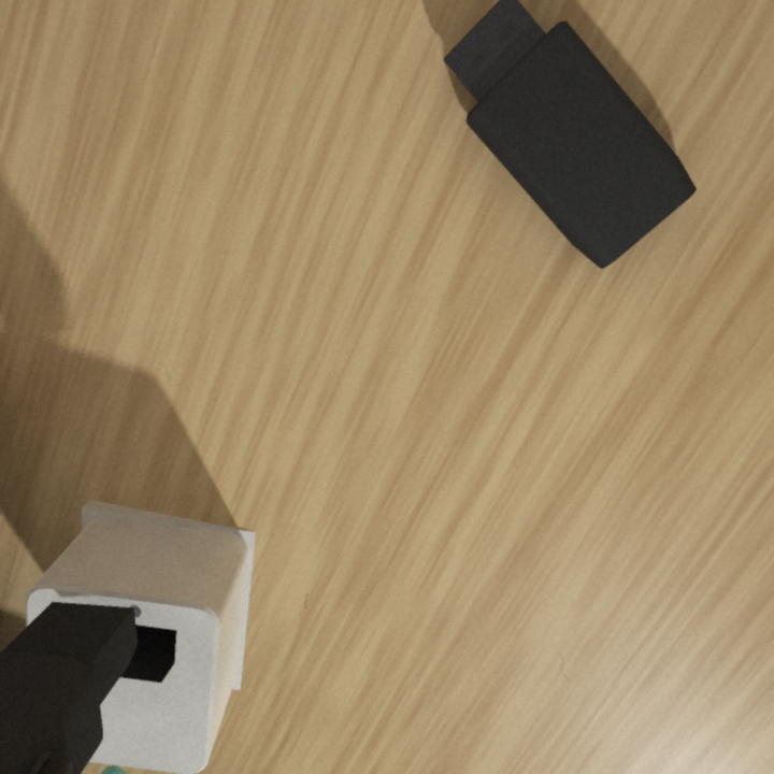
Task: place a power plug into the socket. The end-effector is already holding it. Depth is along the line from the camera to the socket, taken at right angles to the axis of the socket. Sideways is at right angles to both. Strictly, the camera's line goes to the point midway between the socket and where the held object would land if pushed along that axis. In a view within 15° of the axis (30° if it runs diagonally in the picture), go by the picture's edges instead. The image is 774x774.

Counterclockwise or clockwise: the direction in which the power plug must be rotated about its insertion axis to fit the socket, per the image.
clockwise
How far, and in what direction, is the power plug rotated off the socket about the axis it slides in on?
8 degrees counterclockwise
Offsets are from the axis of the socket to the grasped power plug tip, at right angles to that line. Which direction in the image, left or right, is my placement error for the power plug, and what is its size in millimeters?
Left, 7.4 mm
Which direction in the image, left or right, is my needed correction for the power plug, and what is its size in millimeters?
Right, 7.4 mm
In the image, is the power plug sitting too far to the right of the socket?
No
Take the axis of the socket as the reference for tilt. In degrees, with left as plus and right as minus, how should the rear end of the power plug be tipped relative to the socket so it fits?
-5°
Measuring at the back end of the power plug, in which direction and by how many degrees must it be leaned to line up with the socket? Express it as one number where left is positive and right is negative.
-5°
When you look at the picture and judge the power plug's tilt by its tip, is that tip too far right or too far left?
The tip is too far right.
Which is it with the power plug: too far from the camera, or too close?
Too close to the camera, 6.2 mm.
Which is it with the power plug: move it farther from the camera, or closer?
Move it farther from the camera, 6.2 mm.
